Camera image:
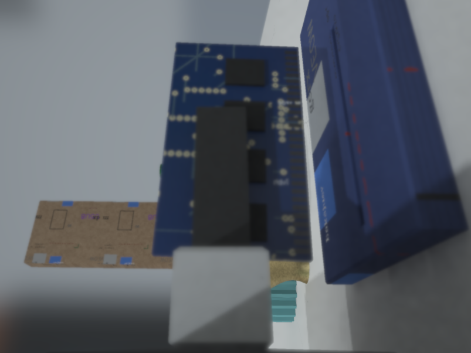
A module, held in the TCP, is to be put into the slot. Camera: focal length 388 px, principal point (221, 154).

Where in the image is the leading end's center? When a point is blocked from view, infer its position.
(304, 140)
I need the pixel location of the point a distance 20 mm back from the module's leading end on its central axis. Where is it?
(225, 137)
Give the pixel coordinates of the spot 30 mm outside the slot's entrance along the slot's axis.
(232, 110)
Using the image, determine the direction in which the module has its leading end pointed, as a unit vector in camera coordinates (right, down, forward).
[1.00, 0.04, 0.00]
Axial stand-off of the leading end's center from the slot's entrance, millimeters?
12 mm
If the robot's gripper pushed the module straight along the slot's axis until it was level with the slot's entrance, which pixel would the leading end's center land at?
(350, 141)
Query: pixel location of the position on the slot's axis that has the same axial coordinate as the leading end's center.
(300, 111)
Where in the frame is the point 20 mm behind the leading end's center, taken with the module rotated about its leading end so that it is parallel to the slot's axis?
(225, 139)
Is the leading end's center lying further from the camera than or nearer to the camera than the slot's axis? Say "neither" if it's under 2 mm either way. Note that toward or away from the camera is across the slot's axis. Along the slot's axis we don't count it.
Nearer
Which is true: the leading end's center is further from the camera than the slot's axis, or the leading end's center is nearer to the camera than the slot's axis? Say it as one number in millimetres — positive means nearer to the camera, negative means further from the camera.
6
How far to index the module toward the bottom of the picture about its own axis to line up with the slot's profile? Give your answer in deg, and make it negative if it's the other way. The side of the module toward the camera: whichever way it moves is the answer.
0.0
